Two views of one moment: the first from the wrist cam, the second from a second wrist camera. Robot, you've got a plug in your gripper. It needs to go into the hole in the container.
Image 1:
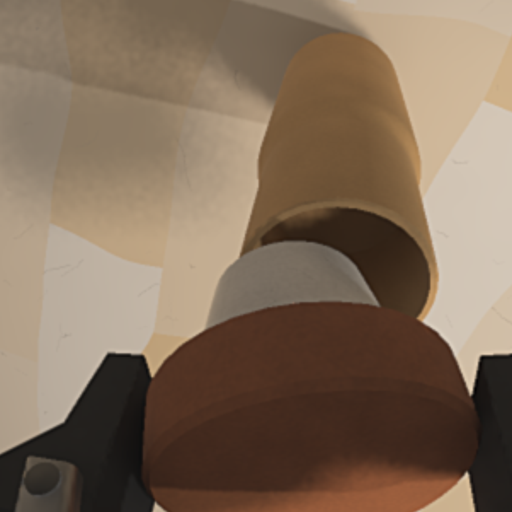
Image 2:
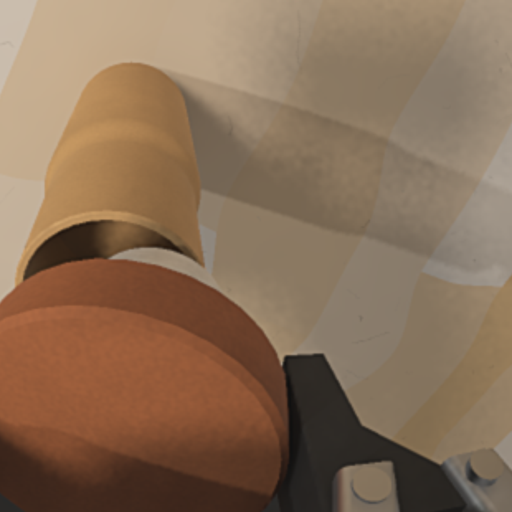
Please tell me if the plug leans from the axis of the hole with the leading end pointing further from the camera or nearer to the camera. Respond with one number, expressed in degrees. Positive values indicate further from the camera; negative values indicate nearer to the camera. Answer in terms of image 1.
-4

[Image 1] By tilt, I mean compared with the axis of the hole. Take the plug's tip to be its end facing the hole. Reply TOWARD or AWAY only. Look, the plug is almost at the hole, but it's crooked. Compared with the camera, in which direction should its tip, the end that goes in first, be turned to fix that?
AWAY

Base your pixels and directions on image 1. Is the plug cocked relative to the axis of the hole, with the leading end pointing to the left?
yes

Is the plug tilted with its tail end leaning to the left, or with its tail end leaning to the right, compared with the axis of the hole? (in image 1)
right

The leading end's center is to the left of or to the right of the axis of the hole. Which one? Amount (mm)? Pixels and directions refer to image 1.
left, 8 mm

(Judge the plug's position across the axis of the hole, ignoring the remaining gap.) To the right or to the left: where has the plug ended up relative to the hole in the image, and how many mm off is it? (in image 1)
To the left, 8 mm
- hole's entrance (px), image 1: (337, 288)
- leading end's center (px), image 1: (289, 300)
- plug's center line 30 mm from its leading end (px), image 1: (312, 450)
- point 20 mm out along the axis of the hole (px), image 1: (335, 370)
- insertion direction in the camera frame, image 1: [0.01, -0.54, 0.84]
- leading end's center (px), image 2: (154, 312)
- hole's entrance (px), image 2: (110, 298)
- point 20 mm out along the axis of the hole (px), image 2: (102, 373)
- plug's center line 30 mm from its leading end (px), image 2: (117, 429)
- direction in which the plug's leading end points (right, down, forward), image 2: [0.18, -0.41, 0.90]
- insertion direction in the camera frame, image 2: [0.01, -0.50, 0.87]
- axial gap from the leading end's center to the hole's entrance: 4 mm
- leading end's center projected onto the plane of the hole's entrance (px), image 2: (154, 300)
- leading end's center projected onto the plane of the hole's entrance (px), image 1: (291, 286)
